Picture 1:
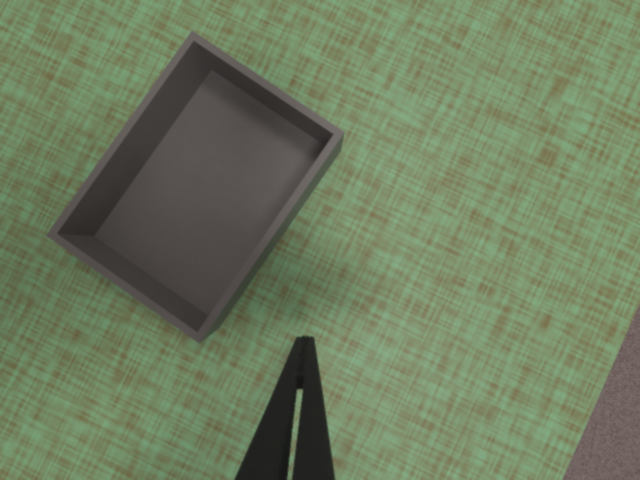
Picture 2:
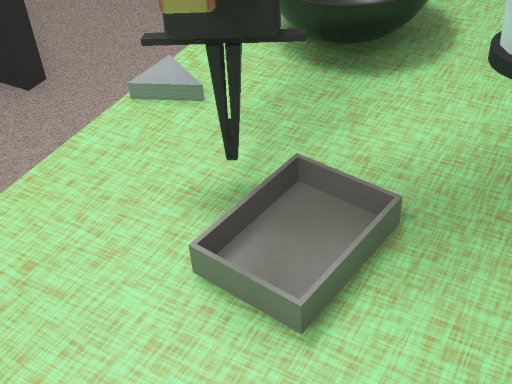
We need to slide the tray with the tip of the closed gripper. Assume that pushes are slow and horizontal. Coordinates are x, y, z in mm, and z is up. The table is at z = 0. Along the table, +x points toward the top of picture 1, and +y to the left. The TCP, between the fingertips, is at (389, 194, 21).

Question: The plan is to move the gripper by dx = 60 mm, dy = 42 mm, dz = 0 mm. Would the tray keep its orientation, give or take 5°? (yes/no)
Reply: yes

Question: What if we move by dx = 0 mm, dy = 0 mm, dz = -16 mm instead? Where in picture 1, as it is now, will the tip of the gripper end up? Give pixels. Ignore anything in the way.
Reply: (307, 332)
